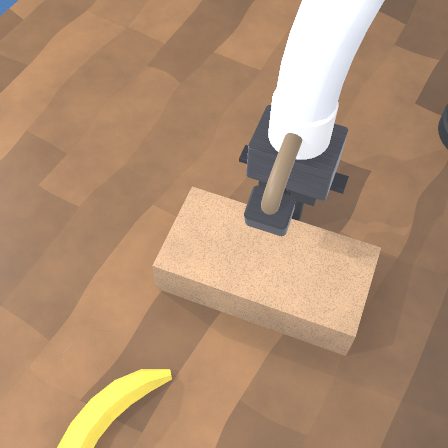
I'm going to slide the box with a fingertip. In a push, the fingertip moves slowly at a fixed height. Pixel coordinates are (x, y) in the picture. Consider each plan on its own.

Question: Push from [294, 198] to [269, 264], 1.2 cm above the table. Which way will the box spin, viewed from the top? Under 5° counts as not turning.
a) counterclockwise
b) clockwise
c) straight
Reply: c

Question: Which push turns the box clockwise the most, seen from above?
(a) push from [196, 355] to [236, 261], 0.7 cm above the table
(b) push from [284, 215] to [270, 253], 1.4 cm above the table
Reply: (a)

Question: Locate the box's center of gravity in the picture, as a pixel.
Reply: [266, 268]

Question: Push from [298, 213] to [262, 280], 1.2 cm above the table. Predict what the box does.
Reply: It slides along with almost no turn.

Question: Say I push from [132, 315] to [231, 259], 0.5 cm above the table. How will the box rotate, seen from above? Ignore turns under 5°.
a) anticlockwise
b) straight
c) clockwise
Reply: c

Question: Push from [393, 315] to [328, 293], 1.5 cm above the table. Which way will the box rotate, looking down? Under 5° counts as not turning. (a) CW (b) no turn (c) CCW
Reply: b
